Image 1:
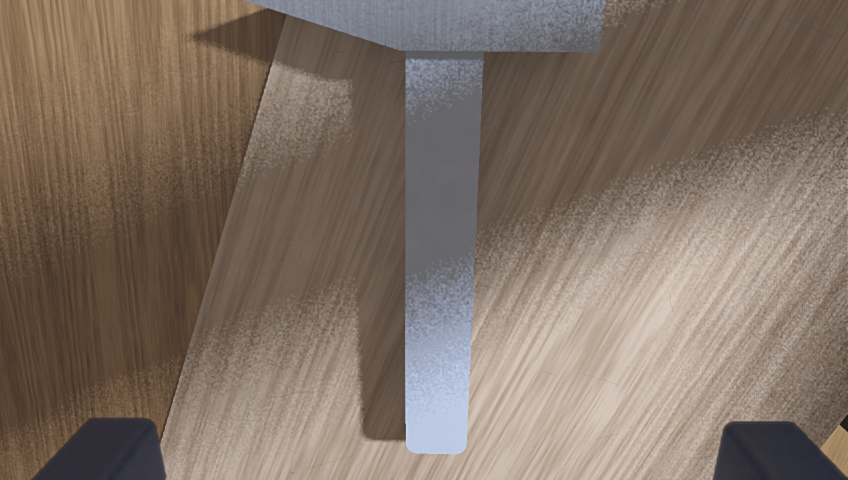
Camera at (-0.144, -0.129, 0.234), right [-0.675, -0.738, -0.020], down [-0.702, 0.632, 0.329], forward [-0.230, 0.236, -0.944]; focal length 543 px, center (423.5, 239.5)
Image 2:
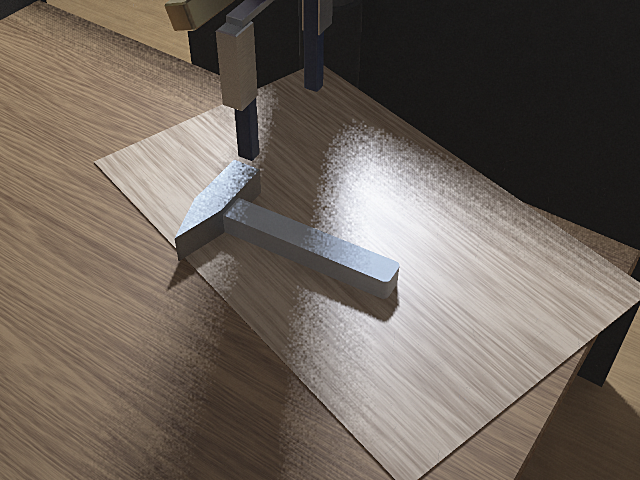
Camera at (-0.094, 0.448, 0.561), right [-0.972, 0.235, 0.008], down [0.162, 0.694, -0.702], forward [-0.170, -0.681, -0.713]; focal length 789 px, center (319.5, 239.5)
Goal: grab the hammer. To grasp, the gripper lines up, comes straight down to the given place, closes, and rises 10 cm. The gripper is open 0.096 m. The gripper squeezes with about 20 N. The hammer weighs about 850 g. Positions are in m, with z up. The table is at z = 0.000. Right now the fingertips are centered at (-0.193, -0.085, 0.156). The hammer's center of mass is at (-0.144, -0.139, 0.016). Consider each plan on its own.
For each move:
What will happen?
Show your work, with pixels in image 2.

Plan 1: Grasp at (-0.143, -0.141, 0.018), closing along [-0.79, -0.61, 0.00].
Open fingertips: (192, 231) and (258, 180)
Their height above the table: 0.018 m
Way in: a finger hits the hammer at (255, 168).
Answer: A finger hits the hammer on the way in.

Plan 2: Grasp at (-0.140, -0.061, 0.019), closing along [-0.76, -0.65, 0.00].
Open fingertips: (201, 292) and (267, 231)
Their height above the table: 0.019 m
Way in: a finger hits the hammer at (278, 224).
Answer: A finger hits the hammer on the way in.
